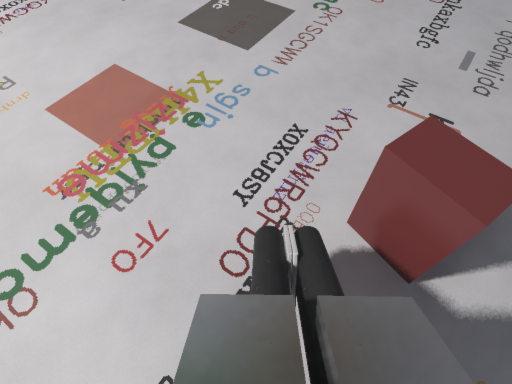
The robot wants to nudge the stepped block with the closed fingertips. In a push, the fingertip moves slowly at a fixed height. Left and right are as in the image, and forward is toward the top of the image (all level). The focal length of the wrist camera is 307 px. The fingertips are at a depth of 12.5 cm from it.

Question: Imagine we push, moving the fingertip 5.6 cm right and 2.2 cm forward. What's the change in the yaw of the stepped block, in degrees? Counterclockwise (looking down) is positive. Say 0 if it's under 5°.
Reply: 0
